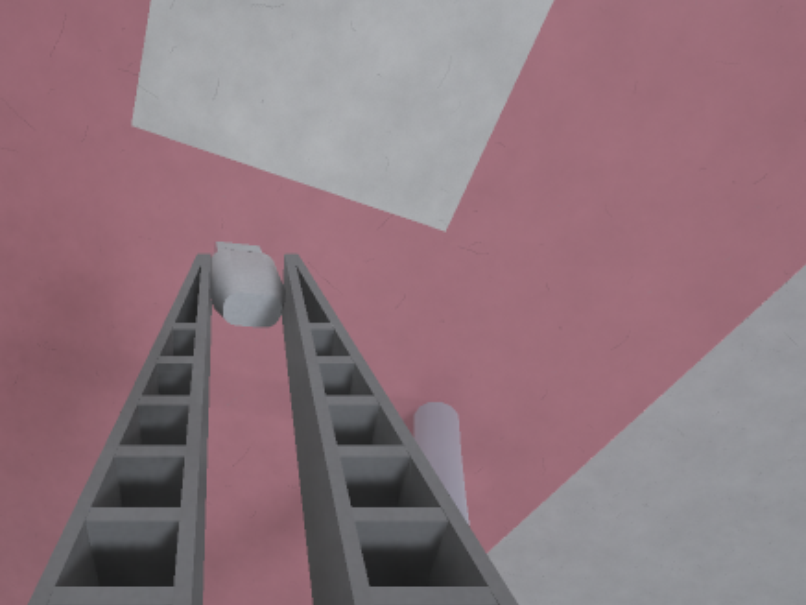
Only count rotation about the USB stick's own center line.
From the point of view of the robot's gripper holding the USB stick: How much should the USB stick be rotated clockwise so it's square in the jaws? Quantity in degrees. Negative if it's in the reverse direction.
-9
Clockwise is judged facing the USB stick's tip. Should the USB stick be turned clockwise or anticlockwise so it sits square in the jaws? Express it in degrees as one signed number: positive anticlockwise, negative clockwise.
-9
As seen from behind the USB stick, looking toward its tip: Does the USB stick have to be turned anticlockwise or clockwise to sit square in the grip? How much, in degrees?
9° anticlockwise
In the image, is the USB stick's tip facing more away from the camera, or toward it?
away
